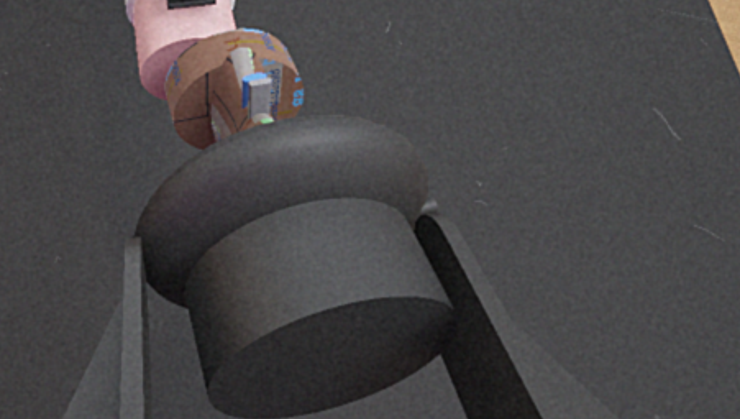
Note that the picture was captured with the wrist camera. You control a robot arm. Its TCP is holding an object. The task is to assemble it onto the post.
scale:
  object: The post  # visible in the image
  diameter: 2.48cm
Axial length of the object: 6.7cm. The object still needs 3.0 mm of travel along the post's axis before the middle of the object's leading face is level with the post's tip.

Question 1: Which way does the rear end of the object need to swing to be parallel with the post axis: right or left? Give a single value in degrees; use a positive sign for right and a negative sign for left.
-6
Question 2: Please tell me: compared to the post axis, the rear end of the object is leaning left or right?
Right
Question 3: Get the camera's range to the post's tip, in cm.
16.1 cm
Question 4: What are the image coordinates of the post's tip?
(191, 71)
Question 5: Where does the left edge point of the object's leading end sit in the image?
(165, 94)
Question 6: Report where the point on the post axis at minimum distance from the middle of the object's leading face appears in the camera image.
(193, 81)
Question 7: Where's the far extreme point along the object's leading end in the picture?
(235, 117)
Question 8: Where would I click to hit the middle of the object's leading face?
(227, 77)
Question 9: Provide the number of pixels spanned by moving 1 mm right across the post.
4.2
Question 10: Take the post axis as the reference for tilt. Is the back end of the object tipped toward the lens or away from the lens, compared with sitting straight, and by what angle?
Toward the lens, 7°
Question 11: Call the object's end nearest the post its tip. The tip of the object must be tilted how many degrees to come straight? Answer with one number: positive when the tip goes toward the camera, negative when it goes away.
+7°
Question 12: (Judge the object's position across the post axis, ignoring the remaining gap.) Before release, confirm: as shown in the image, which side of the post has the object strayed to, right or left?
Right
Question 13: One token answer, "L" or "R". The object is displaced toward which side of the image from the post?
R
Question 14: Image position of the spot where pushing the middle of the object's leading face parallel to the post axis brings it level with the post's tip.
(225, 67)
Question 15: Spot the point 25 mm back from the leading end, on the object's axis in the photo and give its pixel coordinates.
(258, 160)
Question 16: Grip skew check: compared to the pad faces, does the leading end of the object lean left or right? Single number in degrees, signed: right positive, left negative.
-8
